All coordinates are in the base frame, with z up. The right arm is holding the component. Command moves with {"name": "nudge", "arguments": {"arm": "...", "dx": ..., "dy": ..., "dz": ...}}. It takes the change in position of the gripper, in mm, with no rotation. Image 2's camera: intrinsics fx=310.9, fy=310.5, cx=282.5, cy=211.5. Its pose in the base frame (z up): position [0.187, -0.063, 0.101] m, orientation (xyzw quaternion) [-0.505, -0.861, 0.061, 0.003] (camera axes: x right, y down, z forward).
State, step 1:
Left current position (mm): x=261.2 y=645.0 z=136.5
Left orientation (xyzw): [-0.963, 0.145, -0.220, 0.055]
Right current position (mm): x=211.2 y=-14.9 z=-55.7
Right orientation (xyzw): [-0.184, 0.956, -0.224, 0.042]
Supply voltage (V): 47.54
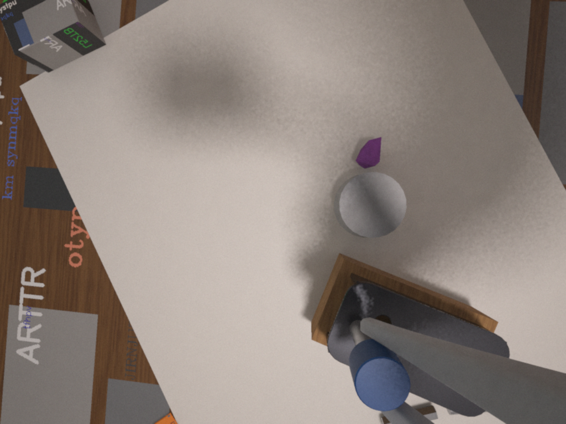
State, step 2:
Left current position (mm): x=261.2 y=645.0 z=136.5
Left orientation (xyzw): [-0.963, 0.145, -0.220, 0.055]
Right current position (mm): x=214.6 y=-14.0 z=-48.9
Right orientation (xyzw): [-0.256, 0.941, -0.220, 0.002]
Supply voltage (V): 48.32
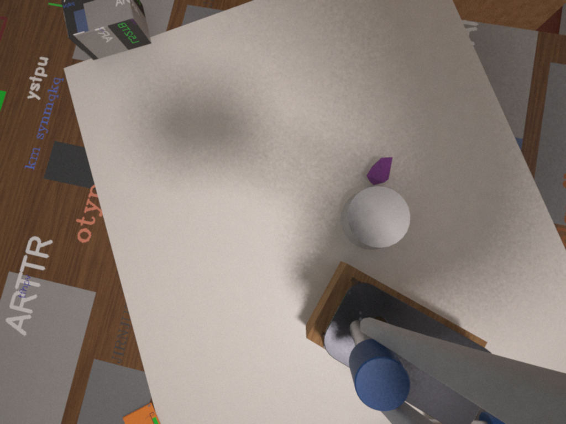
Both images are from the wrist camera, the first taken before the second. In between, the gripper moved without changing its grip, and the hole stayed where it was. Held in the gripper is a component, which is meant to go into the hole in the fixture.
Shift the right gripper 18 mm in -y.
{"name": "nudge", "arguments": {"arm": "right", "dx": 0.0, "dy": -18.0, "dz": 0.0}}

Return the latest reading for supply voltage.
48.32 V
